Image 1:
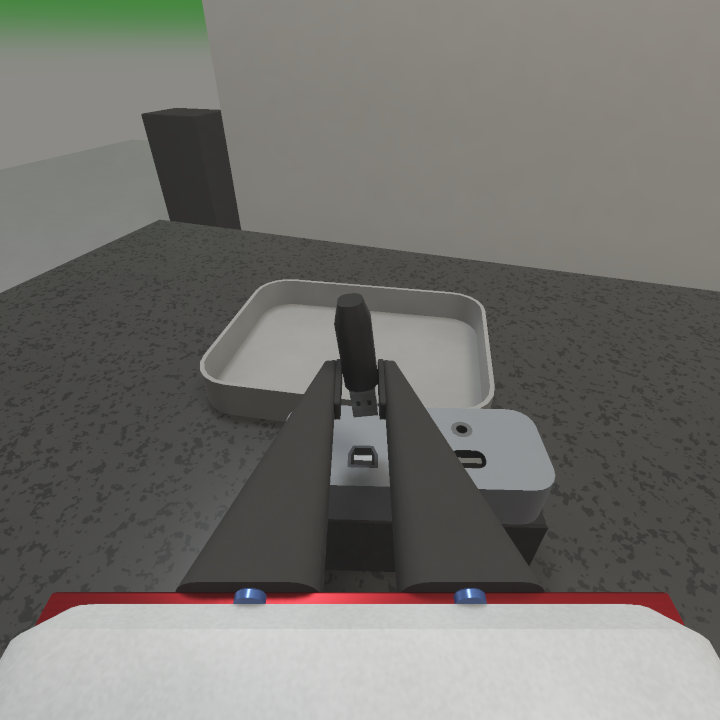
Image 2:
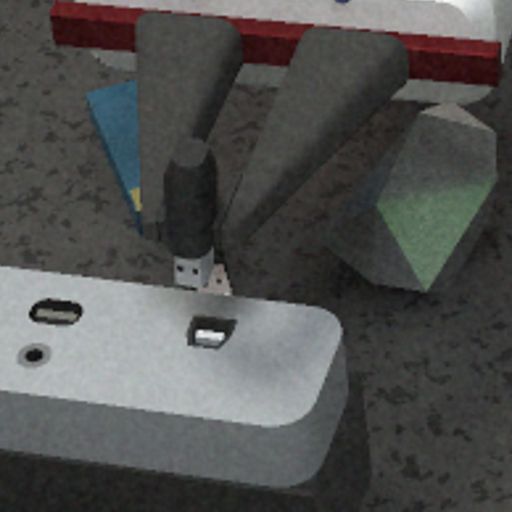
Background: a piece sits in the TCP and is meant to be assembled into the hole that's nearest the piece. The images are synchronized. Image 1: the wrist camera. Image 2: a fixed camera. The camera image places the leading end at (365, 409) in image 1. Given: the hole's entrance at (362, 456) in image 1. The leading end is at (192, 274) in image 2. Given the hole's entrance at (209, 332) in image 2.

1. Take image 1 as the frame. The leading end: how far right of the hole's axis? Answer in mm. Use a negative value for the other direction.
0.8

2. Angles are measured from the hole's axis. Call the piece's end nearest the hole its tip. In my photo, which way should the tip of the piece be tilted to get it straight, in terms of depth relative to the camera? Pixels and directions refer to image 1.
Away from the camera

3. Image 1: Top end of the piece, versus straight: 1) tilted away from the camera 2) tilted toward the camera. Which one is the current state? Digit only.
1

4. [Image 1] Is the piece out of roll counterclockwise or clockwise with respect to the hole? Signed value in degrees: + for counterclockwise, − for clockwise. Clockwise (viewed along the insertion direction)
1.8

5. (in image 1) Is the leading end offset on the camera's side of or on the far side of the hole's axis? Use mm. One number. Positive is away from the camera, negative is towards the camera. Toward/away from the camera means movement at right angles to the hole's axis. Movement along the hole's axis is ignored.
2.5

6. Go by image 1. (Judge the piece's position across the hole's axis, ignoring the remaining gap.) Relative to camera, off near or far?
Far
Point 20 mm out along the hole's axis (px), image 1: (363, 415)
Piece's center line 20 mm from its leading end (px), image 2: (191, 214)
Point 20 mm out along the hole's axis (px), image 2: (199, 269)
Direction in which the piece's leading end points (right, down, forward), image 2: [-0.09, 0.73, 0.68]
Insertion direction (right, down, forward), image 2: [0.02, 0.78, 0.62]
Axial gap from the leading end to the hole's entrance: 20.5 mm
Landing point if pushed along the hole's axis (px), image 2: (202, 339)
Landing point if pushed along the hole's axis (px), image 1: (365, 451)
